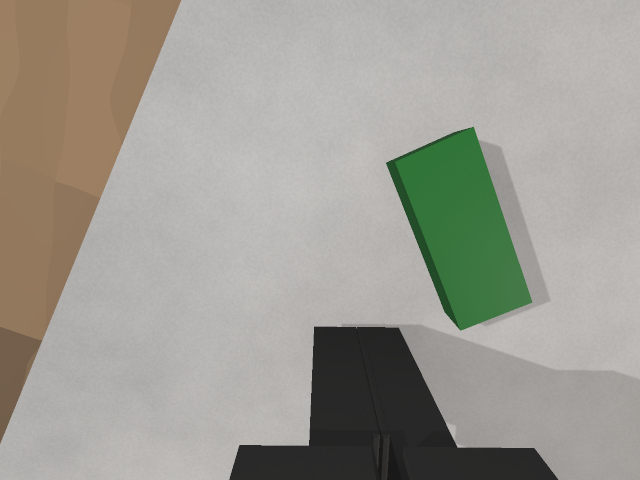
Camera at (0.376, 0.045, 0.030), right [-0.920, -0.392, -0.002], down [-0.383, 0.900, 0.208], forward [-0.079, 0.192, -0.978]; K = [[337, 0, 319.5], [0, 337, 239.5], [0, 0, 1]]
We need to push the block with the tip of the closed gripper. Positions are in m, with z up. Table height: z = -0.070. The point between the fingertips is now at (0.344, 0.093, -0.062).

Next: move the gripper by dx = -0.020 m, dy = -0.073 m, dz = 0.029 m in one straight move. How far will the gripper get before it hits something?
All the way

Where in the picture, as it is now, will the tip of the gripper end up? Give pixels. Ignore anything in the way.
(638, 153)

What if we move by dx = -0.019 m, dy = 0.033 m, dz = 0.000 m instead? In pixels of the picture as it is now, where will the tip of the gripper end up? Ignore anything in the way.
(365, 465)

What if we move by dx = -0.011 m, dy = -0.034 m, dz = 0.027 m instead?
(485, 317)
